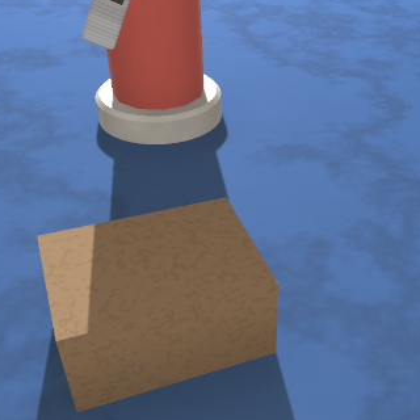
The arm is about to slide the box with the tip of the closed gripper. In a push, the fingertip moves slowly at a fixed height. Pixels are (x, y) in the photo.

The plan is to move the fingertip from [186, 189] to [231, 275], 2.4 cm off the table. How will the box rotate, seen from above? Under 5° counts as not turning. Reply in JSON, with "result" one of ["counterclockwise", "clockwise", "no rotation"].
{"result": "clockwise"}

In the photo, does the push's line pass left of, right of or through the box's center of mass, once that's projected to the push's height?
Right of it
